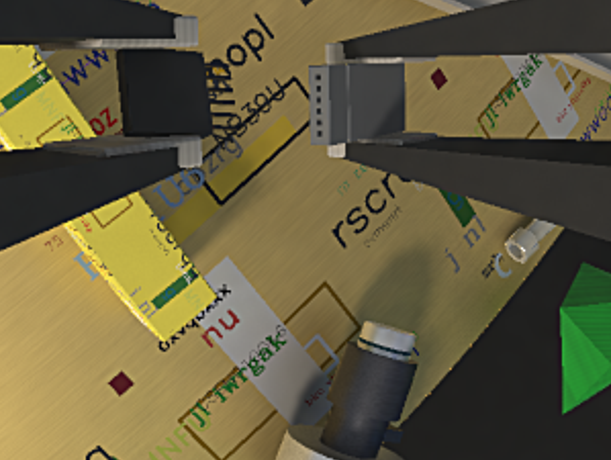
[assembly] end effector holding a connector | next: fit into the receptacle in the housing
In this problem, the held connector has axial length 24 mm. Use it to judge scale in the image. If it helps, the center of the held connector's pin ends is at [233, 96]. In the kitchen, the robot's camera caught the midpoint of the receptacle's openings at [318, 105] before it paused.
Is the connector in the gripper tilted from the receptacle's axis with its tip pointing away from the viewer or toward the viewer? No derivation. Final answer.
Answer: Toward
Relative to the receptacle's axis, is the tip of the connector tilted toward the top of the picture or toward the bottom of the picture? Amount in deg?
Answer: Down, 7°
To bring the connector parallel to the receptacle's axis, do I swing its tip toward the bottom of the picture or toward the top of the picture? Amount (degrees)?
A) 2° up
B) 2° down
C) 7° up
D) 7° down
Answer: C
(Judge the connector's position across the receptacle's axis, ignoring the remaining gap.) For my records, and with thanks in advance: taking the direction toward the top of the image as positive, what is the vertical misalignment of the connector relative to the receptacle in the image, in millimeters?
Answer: +3.6 mm
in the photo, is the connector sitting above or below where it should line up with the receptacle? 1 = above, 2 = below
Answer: 1
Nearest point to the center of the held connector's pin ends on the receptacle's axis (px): [232, 115]
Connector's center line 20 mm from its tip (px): [142, 91]
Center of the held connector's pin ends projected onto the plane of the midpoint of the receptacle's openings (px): [319, 89]
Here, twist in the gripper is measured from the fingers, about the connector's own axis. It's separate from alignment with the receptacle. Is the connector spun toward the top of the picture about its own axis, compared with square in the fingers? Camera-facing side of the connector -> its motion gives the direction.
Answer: Yes
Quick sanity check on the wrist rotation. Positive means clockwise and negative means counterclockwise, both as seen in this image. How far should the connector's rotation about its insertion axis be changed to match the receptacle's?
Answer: 18°
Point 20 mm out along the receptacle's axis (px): [263, 111]
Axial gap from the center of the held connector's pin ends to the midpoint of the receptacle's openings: 29.7 mm
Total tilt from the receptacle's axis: 15°
